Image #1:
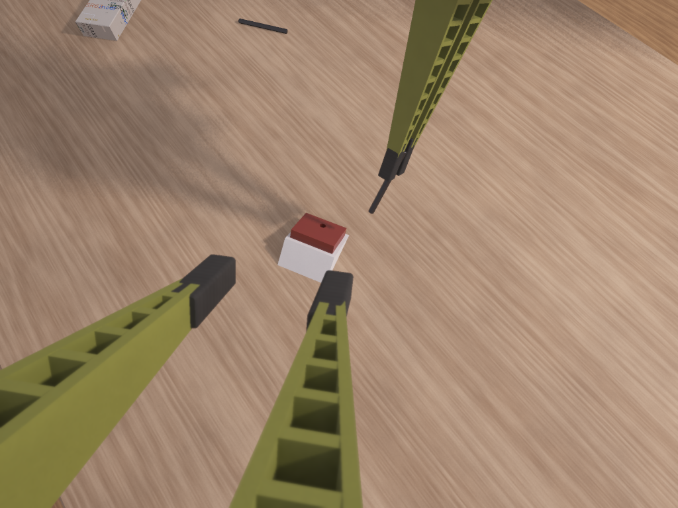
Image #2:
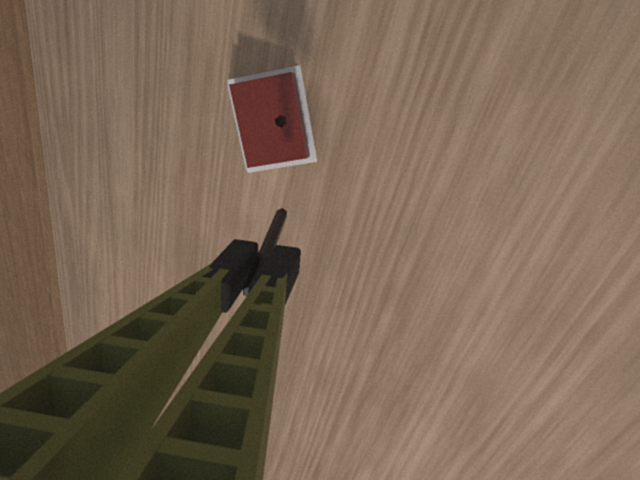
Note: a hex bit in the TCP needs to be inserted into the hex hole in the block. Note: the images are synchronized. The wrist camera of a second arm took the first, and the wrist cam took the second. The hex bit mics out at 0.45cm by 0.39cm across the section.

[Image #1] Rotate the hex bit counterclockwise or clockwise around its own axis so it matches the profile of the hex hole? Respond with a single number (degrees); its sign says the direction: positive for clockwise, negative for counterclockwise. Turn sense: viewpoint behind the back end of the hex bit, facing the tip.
-16
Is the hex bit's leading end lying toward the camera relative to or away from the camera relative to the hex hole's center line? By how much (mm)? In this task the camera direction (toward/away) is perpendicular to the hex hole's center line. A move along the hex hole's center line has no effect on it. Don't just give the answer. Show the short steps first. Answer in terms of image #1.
Image #1: tip at [370, 212], hex hole at [322, 225]
Image #2: tip at [282, 213], hex hole at [280, 121]
Let g be the gap along the axis, d the offset away from image #1's camera, and s the offset to the right in image #1
s ≈ 32.4 mm
In image #1 it looks 16.4 mm out along the axis: 0.81 g + 0.58 d - 0.03 s = 16.4
In image #2 it looks 4.7 mm out along the axis: 0.24 g - 0.94 d - 0.26 s = 4.7
Solving: g = 26.6 mm, d = -7.2 mm
Answer: Toward, 7.2 mm
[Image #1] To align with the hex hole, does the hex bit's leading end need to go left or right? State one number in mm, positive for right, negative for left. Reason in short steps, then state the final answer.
Tip at [370, 212], hex hole at [322, 225]
Gap along the axis ≈ 26.6 mm
Pushed straight in, it lands at [362, 240]
Its miss has a component of 42.4 px right
Scale that way ≈ 1.31 px/mm
Offset = 42.4 / 1.31 = 32.4 mm
Answer: -32.4
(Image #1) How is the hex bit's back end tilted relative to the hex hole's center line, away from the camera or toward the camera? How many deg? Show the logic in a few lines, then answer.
Tip at [370, 212]
20 mm back along its center line: [382, 190]
If it were straight, that would be at [377, 188]
The difference has a component of 0.2 px toward the camera
At about 0.72 px/mm, that's 0.2 / 0.72 = 0.3 mm
Its back end leans asin(0.3 / 20) = 1° that way, so its tip points away from the camera
Answer: Toward, 1°
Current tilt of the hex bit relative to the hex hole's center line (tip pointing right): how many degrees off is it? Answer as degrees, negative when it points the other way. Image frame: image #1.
-11
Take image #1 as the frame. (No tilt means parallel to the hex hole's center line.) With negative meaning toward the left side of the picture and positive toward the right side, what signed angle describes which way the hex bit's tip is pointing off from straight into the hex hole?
-11°
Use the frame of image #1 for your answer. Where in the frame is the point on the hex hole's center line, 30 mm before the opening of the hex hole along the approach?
[329, 192]
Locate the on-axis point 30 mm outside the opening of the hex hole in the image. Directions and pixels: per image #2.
[260, 124]
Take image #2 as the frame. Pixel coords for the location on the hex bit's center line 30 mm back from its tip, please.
[266, 251]
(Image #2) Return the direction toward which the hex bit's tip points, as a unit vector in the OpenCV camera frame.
[0.08, -0.46, 0.88]
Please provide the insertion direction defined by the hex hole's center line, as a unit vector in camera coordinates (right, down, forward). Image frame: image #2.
[0.14, -0.29, 0.95]
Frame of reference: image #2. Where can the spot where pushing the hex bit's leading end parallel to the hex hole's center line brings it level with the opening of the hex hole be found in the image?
[296, 198]
